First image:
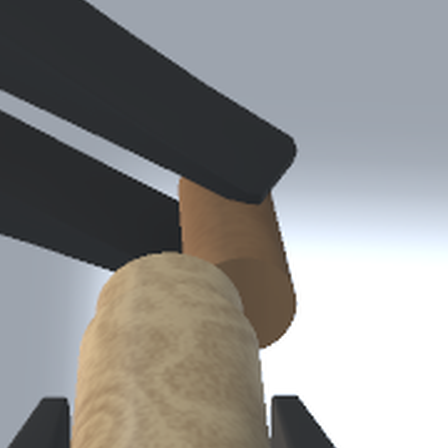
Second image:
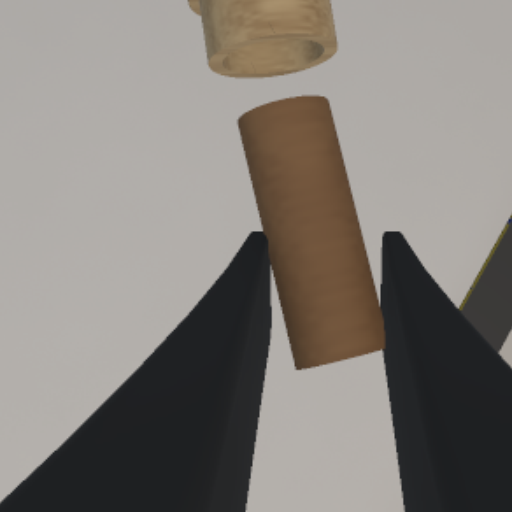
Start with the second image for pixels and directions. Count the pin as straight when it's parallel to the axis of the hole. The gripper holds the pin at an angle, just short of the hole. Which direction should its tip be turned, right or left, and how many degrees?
Right, 5 degrees

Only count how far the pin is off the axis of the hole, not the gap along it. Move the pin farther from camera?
No

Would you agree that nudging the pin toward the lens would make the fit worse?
No

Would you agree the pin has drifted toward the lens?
No
